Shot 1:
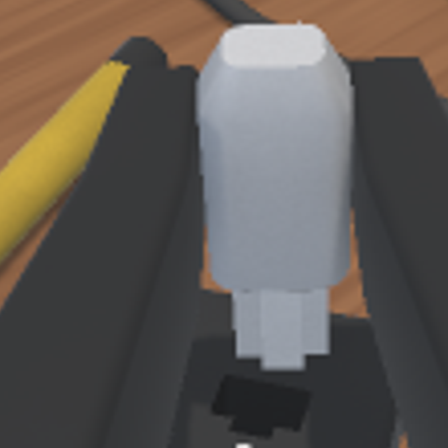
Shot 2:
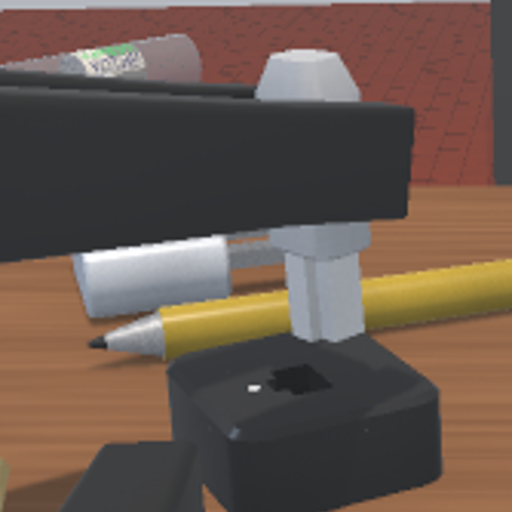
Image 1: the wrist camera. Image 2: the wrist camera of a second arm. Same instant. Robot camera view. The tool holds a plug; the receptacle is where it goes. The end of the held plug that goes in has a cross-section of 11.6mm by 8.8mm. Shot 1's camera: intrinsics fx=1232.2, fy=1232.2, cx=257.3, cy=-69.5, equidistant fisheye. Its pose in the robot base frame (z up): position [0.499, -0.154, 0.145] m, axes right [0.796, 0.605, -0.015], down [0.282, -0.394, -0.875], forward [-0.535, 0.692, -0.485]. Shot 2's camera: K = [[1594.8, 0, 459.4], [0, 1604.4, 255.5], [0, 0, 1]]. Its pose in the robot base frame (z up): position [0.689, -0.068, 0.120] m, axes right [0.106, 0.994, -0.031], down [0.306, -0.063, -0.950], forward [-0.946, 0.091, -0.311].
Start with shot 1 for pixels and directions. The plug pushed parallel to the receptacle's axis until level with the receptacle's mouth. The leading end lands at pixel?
(281, 379)
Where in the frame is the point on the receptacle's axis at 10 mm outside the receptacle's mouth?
(260, 353)
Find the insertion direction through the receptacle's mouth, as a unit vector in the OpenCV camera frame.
[0.02, 0.87, 0.48]
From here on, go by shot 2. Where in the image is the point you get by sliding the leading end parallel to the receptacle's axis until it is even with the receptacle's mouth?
(330, 376)
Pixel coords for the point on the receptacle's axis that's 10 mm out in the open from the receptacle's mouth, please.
(298, 324)
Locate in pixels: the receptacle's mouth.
(301, 379)
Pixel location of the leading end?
(327, 330)
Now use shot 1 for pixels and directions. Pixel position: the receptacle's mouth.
(261, 402)
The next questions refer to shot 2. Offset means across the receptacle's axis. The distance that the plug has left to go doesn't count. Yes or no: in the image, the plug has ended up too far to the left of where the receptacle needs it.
No
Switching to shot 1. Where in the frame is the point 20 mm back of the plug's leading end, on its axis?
(278, 228)
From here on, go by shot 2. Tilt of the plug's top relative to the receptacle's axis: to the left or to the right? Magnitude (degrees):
Left, 1.4°
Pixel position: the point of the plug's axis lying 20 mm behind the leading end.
(317, 217)
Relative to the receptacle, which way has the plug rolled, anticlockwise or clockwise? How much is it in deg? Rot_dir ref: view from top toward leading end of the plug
Anticlockwise, 16.2°
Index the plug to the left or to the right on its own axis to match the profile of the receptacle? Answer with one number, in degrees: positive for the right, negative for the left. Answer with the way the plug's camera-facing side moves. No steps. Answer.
-16.2
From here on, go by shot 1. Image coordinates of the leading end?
(281, 337)
